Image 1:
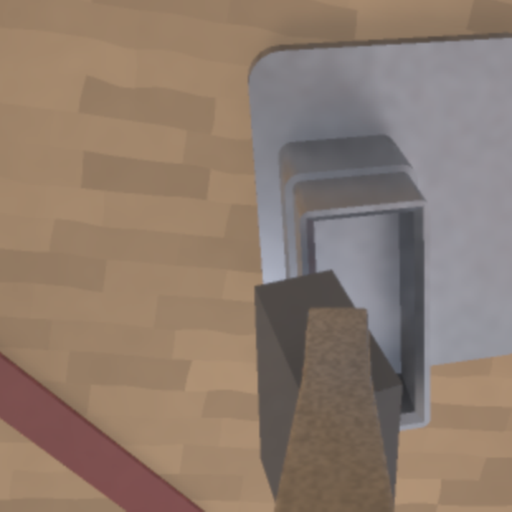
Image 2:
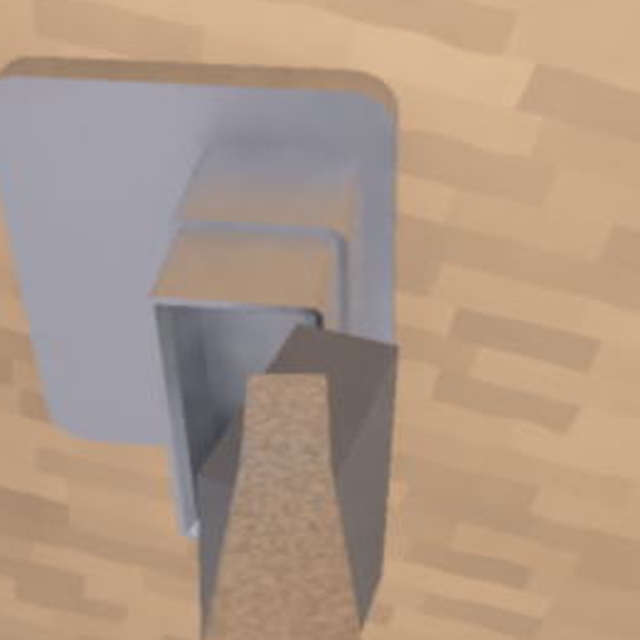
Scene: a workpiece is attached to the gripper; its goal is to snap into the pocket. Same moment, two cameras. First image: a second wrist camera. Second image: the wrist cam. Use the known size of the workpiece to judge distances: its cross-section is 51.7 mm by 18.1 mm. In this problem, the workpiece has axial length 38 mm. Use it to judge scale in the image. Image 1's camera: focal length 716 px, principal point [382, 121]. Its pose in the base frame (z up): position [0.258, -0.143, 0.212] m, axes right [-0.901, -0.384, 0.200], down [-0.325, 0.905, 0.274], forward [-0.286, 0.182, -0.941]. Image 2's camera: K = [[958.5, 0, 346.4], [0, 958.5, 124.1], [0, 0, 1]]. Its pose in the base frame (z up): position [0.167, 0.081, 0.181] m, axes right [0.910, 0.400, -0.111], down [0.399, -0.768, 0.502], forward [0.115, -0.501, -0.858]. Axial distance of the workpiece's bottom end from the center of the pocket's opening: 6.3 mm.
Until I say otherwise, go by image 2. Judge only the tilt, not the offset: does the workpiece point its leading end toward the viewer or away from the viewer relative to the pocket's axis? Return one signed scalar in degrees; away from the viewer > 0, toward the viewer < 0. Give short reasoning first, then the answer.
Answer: Leading end at [342, 453]
10 mm back along its center line: [323, 492]
If it were straight, that would be at [335, 500]
The difference has a component of 3.6 px toward the viewer
At about 3.89 px/mm, that's 3.6 / 3.89 = 0.9 mm
Its tail end leans asin(0.9 / 10) = 5° that way, so its leading end points away from the viewer
Answer: 5
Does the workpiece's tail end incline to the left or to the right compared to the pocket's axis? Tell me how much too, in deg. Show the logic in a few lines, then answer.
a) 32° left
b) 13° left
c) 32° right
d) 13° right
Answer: Leading end at [342, 453]
10 mm back along its center line: [323, 492]
If it were straight, that would be at [335, 500]
The difference has a component of 13.3 px to the left
At about 5.89 px/mm, that's 13.3 / 5.89 = 2.3 mm
Its tail end leans asin(2.3 / 10) = 13° that way, so its leading end points to the right
Answer: b
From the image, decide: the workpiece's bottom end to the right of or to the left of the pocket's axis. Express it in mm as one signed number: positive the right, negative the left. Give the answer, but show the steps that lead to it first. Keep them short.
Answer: Leading end at [342, 453], pocket at [244, 434]
Gap along the axis ≈ 6.3 mm
Pushed straight in, it lands at [345, 426]
Its miss has a component of 97.5 px to the right
Scale that way ≈ 5.35 px/mm
Offset = 97.5 / 5.35 = 18.2 mm
Answer: 18.2
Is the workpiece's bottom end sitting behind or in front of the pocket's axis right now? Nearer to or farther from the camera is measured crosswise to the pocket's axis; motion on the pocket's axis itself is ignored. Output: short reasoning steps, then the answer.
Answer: Image 2: leading end at [342, 453], pocket at [244, 434]
Image 1: leading end at [294, 367], pocket at [369, 326]
Let g be the gap along the axis, d the offset away from image 2's camera, and s the offset to the right in image 2
s ≈ 18.2 mm
In image 2 it looks -0.9 mm out along the axis: 0.76 g + 0.65 d - 0.04 s = -0.9
In image 1 it looks 3.0 mm out along the axis: 0.55 g - 0.76 d - 0.35 s = 3.0
Solving: g = 6.4 mm, d = -7.7 mm
Answer: In front
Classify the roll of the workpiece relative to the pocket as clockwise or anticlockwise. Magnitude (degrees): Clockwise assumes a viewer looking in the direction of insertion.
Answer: 1° clockwise
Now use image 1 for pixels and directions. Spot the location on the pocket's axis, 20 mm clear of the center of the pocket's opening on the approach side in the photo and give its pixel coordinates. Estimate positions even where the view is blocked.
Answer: [385, 375]
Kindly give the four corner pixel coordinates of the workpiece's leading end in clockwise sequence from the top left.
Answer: [253, 285], [331, 269], [329, 437], [260, 458]
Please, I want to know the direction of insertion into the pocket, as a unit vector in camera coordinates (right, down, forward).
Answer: [-0.20, -0.27, 0.94]
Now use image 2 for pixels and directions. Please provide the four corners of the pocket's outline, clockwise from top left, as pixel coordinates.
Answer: [165, 313], [303, 322], [312, 539], [195, 528]
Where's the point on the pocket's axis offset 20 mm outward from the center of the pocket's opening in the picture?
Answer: [221, 525]
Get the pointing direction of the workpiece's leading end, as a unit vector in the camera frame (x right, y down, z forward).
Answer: [0.31, -0.36, 0.88]
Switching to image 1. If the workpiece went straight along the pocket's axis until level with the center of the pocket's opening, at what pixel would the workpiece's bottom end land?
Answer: [292, 352]
